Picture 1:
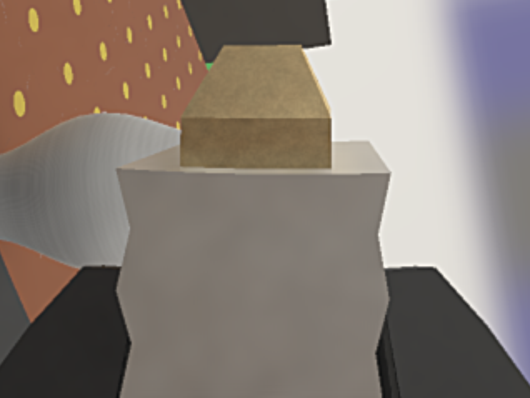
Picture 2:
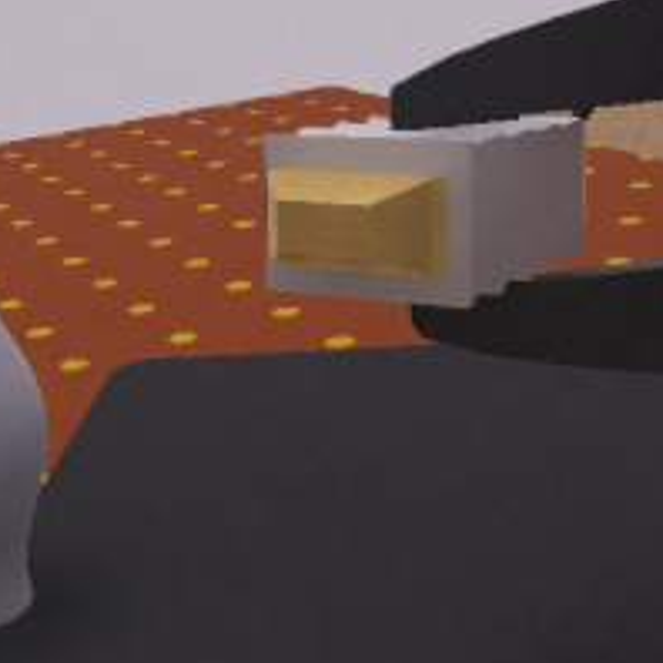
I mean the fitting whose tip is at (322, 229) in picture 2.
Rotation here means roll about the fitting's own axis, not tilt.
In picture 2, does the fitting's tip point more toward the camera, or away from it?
Toward
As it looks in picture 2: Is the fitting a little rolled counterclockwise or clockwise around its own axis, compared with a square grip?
Clockwise
